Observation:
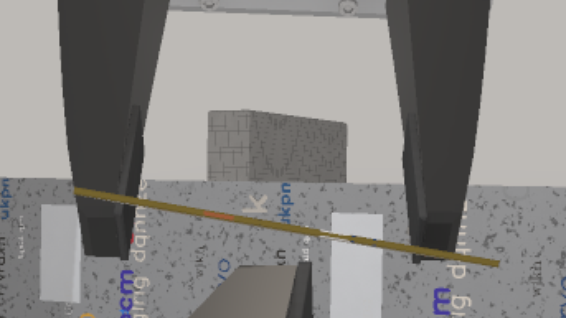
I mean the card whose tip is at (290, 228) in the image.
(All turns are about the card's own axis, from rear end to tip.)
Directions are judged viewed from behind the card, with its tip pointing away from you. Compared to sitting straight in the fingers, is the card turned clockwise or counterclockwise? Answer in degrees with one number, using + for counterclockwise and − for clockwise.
9
